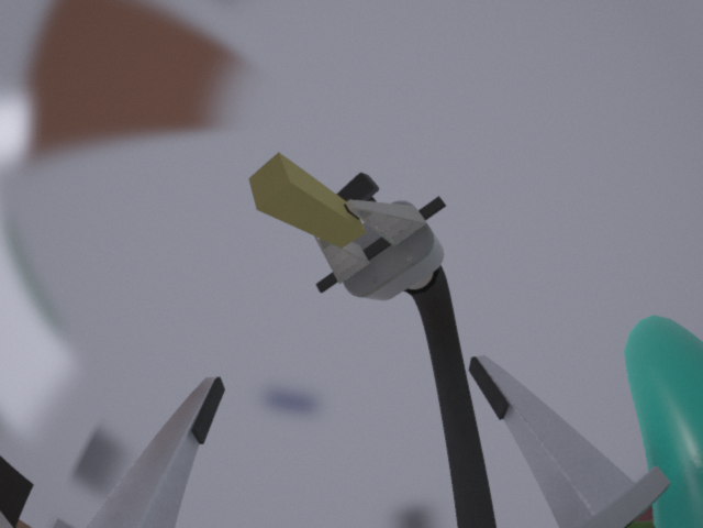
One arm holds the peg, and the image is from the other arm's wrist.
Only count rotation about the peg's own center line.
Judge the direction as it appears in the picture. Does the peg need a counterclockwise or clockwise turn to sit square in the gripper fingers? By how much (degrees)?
counterclockwise, 4°
